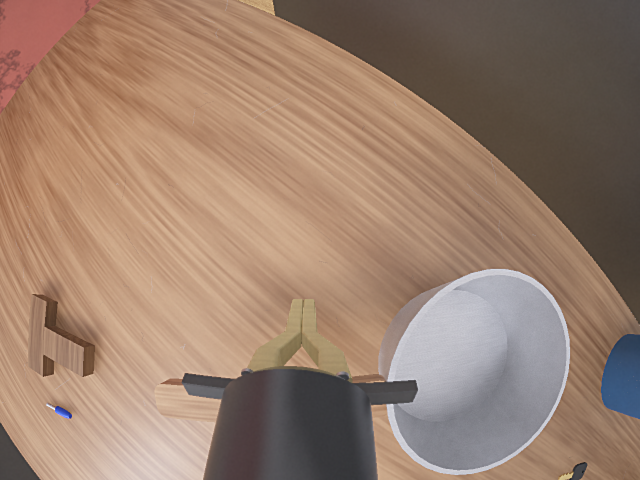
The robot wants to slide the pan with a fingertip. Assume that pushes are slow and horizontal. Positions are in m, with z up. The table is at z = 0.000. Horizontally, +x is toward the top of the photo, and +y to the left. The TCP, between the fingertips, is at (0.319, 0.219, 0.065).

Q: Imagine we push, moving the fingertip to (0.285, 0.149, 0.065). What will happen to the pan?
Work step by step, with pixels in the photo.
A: The push goes from (303, 307) to (431, 364).
In the photo, it goes mostly right.
The center of mass is at (452, 367). Projected to the push's height, it's at (477, 381).
The push's line passes through the center of mass.
Pushing right, through the center of mass, slides it with almost no turn.
Answer: It slides along with almost no turn.
